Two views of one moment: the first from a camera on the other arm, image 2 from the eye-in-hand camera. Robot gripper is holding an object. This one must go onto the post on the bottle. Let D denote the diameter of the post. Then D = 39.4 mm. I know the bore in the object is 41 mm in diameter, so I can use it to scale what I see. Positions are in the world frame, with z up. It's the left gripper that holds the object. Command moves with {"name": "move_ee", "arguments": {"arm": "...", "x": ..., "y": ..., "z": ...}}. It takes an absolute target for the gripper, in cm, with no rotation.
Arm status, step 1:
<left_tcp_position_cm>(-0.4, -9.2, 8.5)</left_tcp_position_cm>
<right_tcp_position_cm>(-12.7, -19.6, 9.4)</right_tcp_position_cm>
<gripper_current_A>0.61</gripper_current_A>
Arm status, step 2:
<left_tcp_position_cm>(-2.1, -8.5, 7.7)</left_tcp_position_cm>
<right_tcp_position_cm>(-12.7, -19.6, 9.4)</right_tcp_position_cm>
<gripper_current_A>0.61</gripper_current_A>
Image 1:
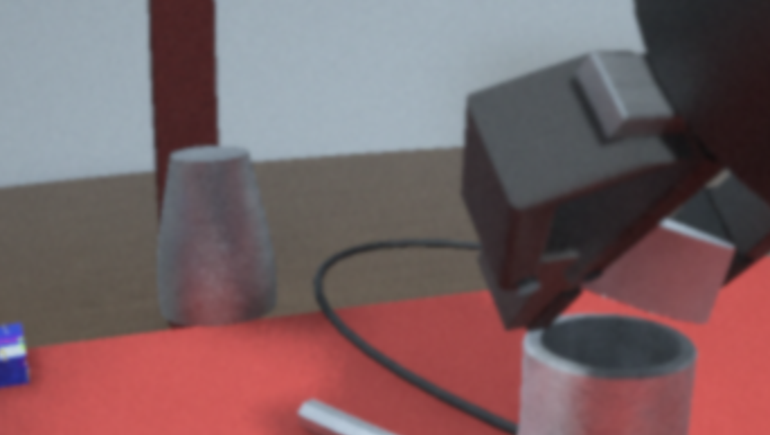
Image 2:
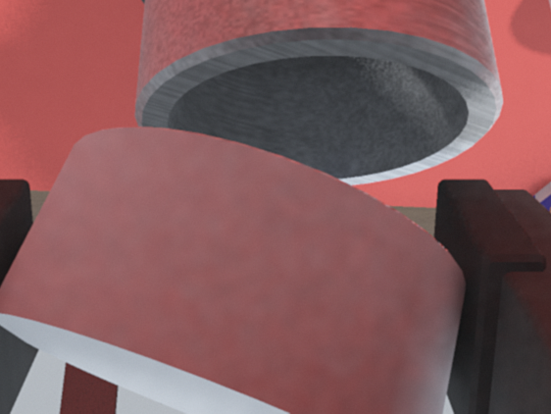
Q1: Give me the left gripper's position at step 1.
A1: (-0.4, -9.2, 8.5)
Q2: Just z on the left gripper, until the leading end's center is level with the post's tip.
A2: {"name": "move_ee", "arguments": {"arm": "left", "x": -2.1, "y": -8.5, "z": 6.8}}
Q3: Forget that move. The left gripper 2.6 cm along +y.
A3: {"name": "move_ee", "arguments": {"arm": "left", "x": -2.1, "y": -5.9, "z": 7.7}}
